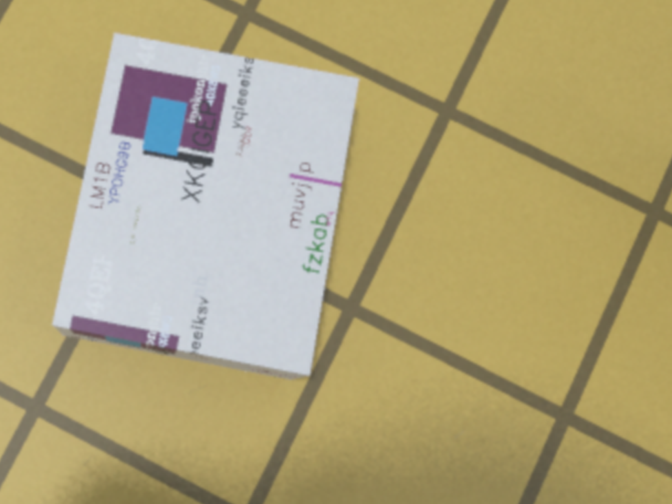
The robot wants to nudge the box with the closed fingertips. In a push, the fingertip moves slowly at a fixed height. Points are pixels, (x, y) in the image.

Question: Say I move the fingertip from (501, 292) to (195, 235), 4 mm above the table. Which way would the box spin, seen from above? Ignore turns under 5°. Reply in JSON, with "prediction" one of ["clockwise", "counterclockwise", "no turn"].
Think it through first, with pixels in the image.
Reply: In the image, it goes mostly left.
The center of mass is at (205, 211). Projected to the push's height, it's at (202, 218).
The push's line passes below the center of mass.
Pushing left, below the center of mass, turns it clockwise.
Answer: {"prediction": "clockwise"}
